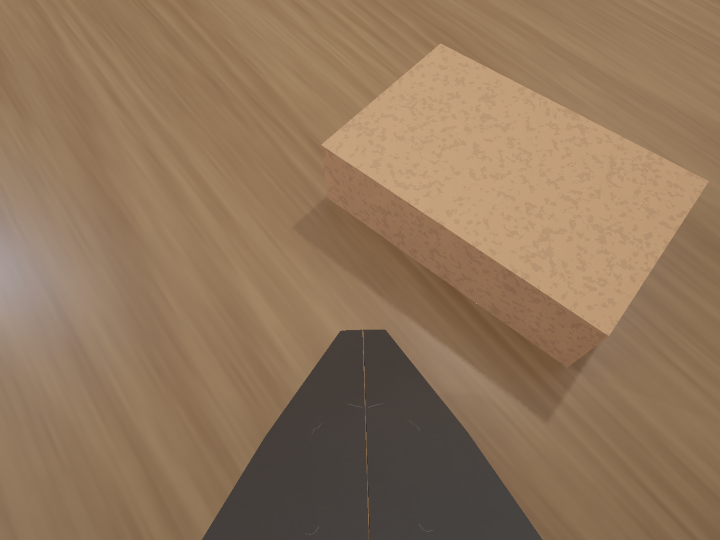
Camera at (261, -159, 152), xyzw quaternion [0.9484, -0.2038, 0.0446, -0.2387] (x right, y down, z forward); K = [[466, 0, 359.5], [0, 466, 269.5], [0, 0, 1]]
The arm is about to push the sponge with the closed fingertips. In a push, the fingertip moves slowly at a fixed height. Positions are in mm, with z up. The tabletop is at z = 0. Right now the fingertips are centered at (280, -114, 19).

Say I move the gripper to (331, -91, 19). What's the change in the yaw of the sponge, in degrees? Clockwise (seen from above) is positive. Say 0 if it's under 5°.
0

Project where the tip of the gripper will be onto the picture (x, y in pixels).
(468, 220)

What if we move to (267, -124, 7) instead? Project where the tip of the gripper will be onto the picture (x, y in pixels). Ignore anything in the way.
(339, 393)

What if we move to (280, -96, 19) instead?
(339, 287)
